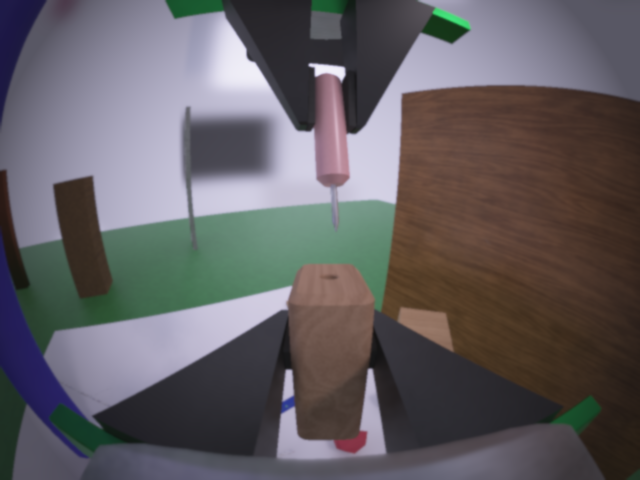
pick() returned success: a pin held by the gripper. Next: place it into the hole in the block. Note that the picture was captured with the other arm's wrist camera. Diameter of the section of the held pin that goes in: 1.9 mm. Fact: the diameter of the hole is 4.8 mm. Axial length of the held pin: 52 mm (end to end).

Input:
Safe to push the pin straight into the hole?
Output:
Not yet. Swing the pin's tail end 3° to the right and 10° toward the viewer, pivoting on its tip. Shift the pin 1.7 mm to the left and 2.7 mm toward the viewer. Then guide it straight in.

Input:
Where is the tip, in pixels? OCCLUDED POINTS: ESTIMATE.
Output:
x=336, y=232

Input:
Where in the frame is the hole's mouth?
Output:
x=329, y=276

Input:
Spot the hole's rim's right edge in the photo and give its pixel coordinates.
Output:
x=338, y=276

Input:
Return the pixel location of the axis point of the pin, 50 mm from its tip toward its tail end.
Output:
x=326, y=81

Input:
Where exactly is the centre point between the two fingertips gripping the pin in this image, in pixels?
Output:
x=329, y=129

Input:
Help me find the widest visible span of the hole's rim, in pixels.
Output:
17 px

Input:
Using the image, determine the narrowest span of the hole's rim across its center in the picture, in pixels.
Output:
5 px

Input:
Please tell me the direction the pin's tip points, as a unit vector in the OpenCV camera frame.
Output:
[0.05, 1.00, -0.03]

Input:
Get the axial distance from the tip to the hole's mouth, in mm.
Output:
12.0 mm

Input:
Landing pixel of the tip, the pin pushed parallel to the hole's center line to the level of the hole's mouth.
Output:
x=335, y=273
